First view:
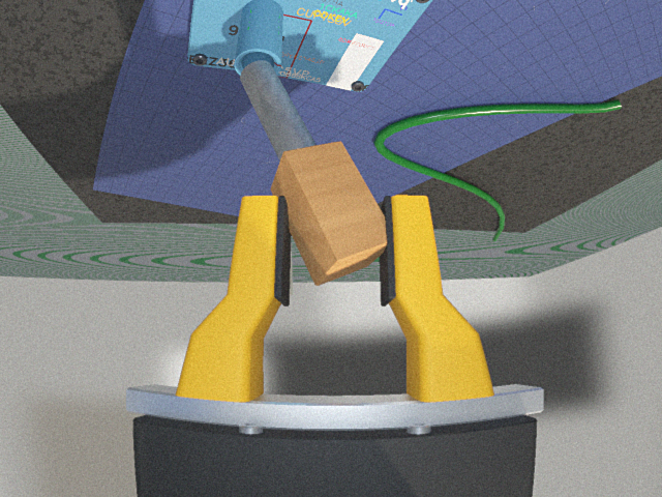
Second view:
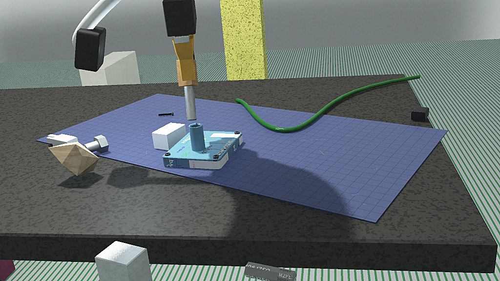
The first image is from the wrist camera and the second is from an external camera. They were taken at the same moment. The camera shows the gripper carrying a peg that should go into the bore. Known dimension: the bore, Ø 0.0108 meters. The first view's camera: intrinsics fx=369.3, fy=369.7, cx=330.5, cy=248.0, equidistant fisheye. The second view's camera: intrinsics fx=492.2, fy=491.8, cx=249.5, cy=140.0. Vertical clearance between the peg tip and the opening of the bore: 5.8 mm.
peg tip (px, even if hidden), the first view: (255, 71)
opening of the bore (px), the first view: (257, 65)
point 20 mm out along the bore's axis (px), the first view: (254, 113)
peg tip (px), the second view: (192, 120)
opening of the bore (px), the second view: (195, 125)
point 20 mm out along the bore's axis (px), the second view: (193, 107)
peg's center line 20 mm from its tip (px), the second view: (190, 102)
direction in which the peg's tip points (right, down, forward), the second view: [0.10, 0.99, -0.02]
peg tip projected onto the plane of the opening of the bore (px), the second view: (192, 125)
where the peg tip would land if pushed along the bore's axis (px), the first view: (256, 58)

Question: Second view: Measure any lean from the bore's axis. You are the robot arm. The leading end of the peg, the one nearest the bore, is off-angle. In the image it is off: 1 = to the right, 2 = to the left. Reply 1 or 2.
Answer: 2

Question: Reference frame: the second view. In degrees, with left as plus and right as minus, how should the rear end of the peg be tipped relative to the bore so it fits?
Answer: +2°

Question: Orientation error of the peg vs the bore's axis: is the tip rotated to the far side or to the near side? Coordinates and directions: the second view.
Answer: near side

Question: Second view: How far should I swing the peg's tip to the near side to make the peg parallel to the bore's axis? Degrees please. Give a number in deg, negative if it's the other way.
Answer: -22
